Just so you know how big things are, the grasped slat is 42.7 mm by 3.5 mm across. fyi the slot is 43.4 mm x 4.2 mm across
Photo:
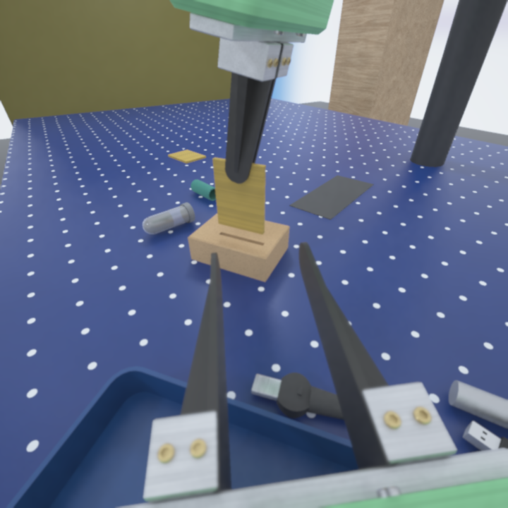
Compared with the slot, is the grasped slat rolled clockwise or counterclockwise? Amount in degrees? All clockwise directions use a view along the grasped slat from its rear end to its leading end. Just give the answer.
0 degrees
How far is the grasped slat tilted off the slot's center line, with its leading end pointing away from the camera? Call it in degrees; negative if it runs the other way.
0
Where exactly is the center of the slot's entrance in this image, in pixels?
(241, 238)
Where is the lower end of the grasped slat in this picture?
(240, 228)
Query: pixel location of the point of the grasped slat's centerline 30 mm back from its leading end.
(239, 195)
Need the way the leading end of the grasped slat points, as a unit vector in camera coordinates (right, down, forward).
[0.00, 0.81, 0.59]
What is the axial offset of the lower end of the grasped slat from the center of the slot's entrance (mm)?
10.6 mm
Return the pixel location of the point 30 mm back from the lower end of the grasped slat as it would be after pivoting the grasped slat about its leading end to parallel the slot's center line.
(239, 195)
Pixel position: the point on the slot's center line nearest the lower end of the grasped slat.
(240, 228)
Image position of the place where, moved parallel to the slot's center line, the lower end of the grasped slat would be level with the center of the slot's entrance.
(241, 238)
